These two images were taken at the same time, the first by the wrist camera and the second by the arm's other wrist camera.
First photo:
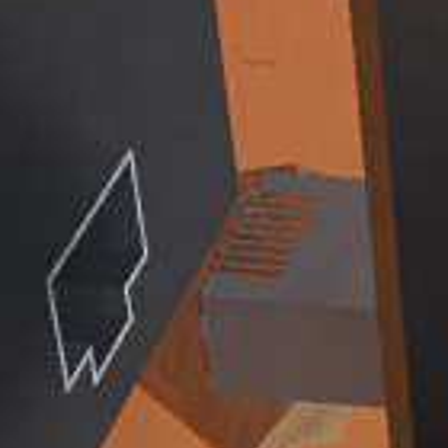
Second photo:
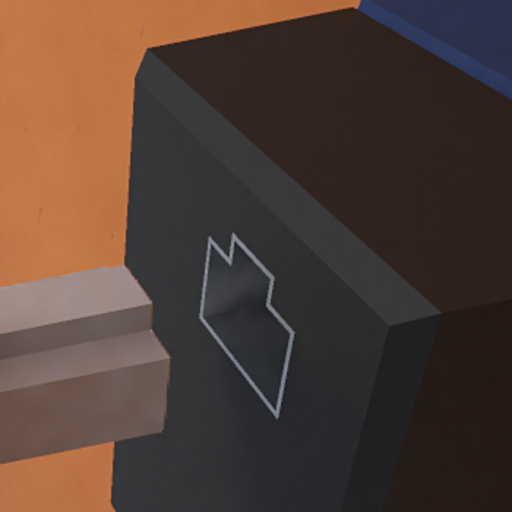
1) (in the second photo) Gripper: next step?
It's lined up and straight, so guide it straight in.
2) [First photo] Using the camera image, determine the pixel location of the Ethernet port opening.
[99, 267]
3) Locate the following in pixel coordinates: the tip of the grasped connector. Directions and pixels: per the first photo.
[235, 279]
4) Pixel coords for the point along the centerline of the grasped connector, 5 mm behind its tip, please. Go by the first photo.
[323, 286]
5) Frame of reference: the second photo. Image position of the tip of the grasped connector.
[136, 345]
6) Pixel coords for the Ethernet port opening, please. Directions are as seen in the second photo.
[242, 324]
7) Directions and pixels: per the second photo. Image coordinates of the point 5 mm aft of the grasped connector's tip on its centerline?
[69, 359]
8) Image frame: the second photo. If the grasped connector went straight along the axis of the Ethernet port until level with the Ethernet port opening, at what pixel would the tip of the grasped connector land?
[243, 324]
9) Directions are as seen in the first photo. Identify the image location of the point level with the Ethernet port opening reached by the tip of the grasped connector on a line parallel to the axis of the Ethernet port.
[99, 268]
